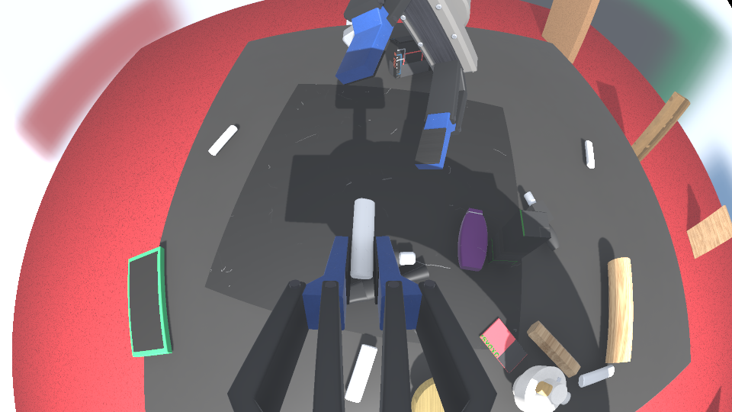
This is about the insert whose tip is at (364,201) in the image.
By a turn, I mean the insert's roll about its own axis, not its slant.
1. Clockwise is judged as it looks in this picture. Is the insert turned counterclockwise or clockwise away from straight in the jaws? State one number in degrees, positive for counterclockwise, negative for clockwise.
-17
